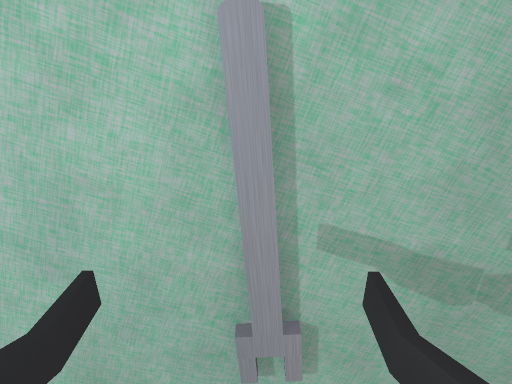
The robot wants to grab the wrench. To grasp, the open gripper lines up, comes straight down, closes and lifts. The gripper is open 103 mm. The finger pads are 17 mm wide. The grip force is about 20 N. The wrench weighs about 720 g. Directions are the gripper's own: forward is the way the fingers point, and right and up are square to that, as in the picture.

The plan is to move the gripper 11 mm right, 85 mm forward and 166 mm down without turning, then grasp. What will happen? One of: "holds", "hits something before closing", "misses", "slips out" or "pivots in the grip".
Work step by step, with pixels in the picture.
Open fingertips: (195, 376) and (319, 377)
Their height above the table: 8 mm
Way in: clear.
The fingers overlap it by 5 mm from their tips.
Width at the pads: 49 mm
Once gripped, the pads press on it head-on.
Weight: about 720 g
Center of mass: (261, 251), 120 mm horizontally from the middle of where it's gripped
That's more twist than the pads can resist.
Answer: pivots in the grip

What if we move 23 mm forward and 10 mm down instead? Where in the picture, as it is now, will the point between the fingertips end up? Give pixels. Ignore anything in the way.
(235, 271)

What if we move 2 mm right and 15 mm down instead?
(236, 317)
